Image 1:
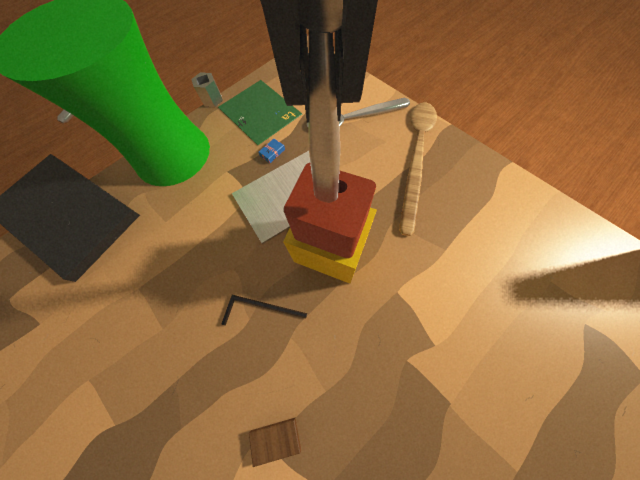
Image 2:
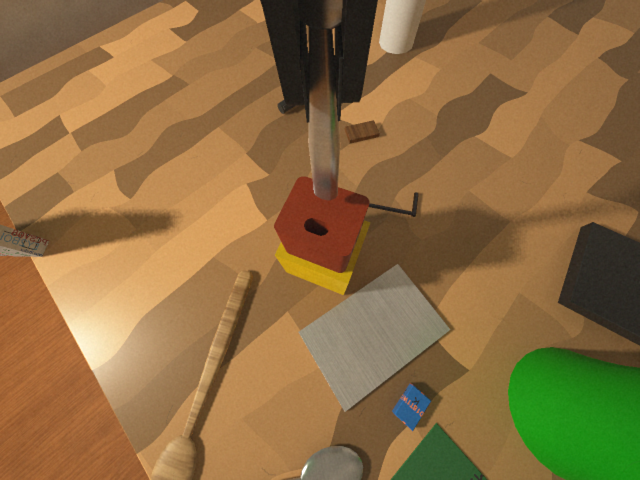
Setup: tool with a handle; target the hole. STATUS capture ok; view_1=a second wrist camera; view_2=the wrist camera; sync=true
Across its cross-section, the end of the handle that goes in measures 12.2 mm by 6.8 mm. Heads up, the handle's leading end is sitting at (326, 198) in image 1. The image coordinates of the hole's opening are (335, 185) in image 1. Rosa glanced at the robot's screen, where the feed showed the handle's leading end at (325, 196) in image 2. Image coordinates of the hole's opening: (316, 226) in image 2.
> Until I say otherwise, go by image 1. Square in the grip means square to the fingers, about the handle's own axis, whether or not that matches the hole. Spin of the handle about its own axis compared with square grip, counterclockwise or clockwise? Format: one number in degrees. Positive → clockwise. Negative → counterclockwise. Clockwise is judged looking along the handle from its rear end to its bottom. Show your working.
Across its bottom, its midline runs from (319, 197) to (332, 200)
Square in the fingers, that would run from (319, 199) to (333, 198)
So it's rolled about 18° clockwise
So: +18

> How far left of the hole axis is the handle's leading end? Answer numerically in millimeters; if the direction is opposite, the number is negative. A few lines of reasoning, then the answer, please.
Bottom at (326, 198), hole at (335, 185)
Gap along the axis ≈ 8.1 mm
Pushed straight in, it lands at (326, 206)
Its miss has a component of 9.3 px left
Scale that way ≈ 1.81 px/mm
Offset = 9.3 / 1.81 = 5.1 mm
So: +5.1

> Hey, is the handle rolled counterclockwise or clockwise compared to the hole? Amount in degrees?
counterclockwise, 6°

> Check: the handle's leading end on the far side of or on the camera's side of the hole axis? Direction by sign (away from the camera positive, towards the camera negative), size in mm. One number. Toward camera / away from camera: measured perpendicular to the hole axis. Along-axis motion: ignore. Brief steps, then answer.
Image 1: bottom at (326, 198), hole at (335, 185)
Image 2: bottom at (325, 196), hole at (316, 226)
Let g be the gap along the axis, d the offset away from image 1's camera, and s the offset to the right in image 1
s ≈ -5.2 mm
In image 1 it looks -6.8 mm out along the axis: 0.55 g + 0.83 d + 0.03 s = -6.8
In image 2 it looks 15.0 mm out along the axis: 0.4 g - 0.91 d + 0.1 s = 15.0
Solving: g = 8.2 mm, d = -13.4 mm
So: -13.4
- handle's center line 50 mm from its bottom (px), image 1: (323, 119)
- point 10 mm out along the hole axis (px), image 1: (335, 174)
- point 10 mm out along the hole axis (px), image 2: (315, 218)
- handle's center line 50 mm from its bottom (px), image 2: (323, 116)
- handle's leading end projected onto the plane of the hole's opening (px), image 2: (326, 204)

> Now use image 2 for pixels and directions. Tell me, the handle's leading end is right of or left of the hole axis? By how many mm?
right, 5.9 mm

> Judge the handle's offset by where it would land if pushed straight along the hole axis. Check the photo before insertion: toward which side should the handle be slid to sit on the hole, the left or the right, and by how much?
The left, 5.9 mm

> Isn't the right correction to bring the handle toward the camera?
Yes

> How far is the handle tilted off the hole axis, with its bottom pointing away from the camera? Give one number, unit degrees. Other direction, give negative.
0

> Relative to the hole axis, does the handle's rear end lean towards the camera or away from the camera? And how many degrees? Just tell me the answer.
0°
